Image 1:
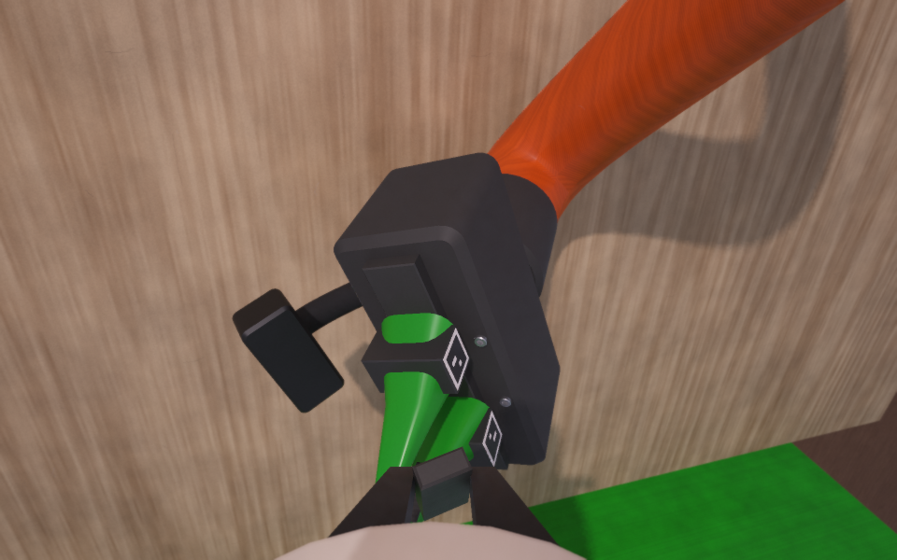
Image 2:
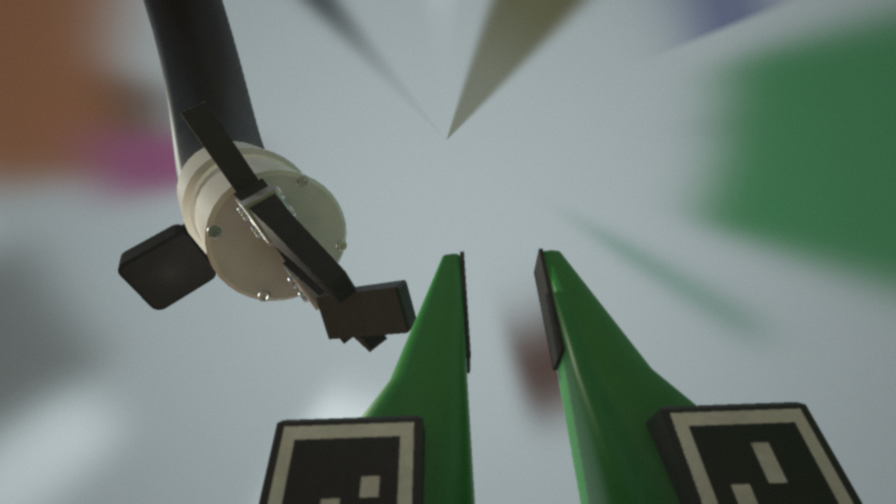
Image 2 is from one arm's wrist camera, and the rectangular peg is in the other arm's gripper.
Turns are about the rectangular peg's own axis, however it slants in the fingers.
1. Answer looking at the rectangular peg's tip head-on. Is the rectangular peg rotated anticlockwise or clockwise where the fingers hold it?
clockwise

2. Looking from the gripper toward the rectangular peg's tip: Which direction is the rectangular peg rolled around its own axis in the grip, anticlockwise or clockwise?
anticlockwise

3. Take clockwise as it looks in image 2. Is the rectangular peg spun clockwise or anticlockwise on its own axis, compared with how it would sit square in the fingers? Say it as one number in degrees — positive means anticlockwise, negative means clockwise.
-22

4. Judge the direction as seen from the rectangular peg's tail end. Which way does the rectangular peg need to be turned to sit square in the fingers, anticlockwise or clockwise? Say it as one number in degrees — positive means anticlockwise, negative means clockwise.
-22

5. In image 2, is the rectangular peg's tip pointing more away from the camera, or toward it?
toward
